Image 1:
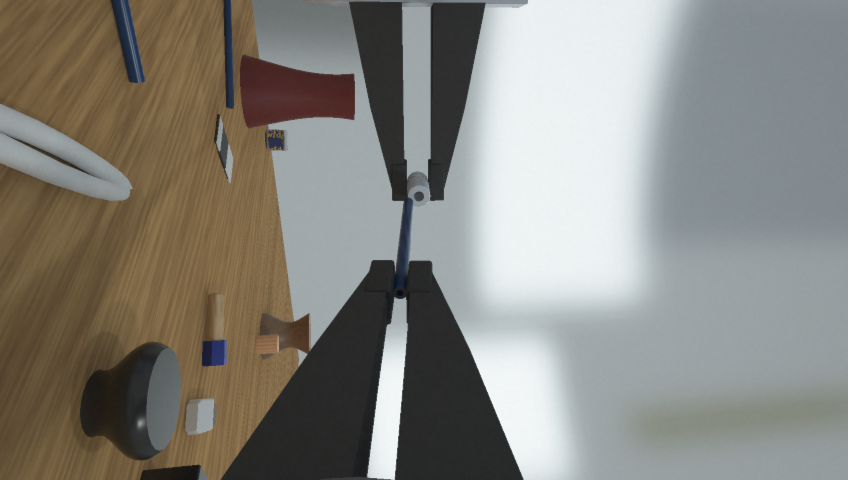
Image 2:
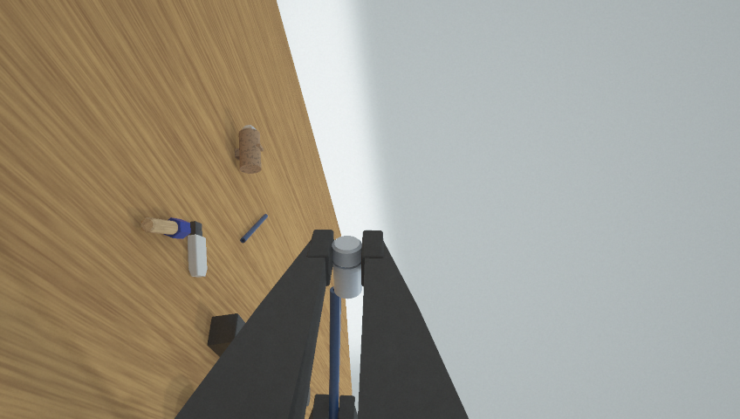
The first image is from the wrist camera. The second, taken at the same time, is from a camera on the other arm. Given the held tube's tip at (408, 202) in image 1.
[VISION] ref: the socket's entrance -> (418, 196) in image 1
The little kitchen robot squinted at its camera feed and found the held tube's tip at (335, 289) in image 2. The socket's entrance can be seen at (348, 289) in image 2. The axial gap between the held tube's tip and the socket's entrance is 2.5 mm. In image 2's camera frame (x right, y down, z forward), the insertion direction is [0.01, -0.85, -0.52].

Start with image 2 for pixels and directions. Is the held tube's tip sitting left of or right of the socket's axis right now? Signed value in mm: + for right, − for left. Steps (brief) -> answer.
Leading end at (335, 289), socket at (348, 289)
Gap along the axis ≈ 2.5 mm
Pushed straight in, it lands at (335, 285)
Its miss has a component of 12.5 px left
Scale that way ≈ 1.98 px/mm
Offset = 12.5 / 1.98 = 6.3 mm
Answer: -6.3
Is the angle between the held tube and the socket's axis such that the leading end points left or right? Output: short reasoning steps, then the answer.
Leading end at (335, 289)
50 mm back along its center line: (334, 357)
If it were straight, that would be at (338, 355)
The difference has a component of 4.1 px left
At about 1.75 px/mm, that's 4.1 / 1.75 = 2.3 mm
Its tail end leans asin(2.3 / 50) = 3° that way, so its leading end points right
Answer: right
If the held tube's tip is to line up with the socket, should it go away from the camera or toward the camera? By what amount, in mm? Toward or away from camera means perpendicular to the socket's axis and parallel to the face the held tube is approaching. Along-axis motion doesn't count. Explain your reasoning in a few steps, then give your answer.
Image 2: leading end at (335, 289), socket at (348, 289)
Image 1: leading end at (408, 202), socket at (418, 196)
Let g be the gap along the axis, d the offset away from image 2's camera, and s the offset to the right in image 2
s ≈ -6.3 mm
In image 2 it looks -0.2 mm out along the axis: 0.75 g - 0.67 d - 0.01 s = -0.2
In image 1 it looks 2.8 mm out along the axis: 0.36 g + 0.92 d + 0.17 s = 2.8
Solving: g = 2.5 mm, d = 3.2 mm
Answer: toward, 3.2 mm
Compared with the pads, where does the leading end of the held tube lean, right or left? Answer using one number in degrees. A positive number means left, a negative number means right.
1
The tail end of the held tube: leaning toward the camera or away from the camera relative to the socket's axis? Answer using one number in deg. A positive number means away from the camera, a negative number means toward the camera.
-2
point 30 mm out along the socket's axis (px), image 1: (420, 215)
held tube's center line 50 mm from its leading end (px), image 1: (405, 234)
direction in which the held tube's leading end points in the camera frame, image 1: [-0.01, -0.42, 0.91]
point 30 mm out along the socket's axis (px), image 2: (349, 331)
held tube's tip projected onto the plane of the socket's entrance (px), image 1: (408, 200)
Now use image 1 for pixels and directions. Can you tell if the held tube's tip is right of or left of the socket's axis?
left
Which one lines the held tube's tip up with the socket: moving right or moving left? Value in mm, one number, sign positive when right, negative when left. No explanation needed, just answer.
6.7
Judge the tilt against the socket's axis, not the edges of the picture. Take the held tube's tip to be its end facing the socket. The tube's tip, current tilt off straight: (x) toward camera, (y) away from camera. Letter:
y
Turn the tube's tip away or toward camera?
toward
